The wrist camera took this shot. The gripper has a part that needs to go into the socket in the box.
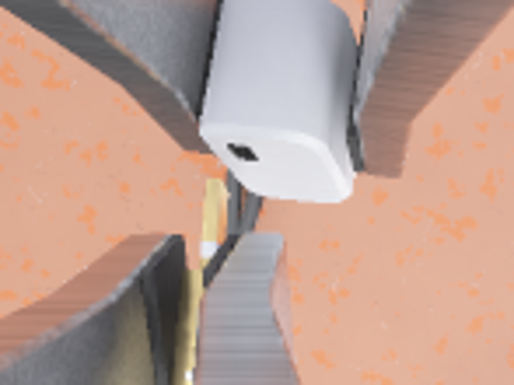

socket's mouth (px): (242,152)
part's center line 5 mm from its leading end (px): (215,220)
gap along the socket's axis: 4.9 mm
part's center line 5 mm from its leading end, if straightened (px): (211,221)
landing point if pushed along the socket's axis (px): (223,152)
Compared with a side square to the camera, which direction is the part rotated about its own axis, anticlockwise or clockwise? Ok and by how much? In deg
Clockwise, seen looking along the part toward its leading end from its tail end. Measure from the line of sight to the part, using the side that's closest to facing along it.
Hard to tell from this view: probably between 14 degrees clockwise and 34 degrees anticlockwise. A closer look or another angle would help.
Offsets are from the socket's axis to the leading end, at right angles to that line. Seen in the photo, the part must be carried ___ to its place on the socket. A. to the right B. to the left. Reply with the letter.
A
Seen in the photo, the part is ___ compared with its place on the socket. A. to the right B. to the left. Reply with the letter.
B
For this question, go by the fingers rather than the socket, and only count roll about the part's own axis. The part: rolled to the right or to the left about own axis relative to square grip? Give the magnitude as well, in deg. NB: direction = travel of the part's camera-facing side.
Unclear from this view: probably between 9 degrees left and 39 degrees right. A closer look or another angle would help.
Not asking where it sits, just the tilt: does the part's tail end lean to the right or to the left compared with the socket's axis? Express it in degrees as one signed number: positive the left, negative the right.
-6
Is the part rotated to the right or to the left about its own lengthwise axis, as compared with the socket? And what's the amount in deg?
Hard to tell from this view: somewhere between 16 degrees left and 32 degrees right. I'd look again from closer, or from another side.
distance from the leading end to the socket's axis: 3.0 mm
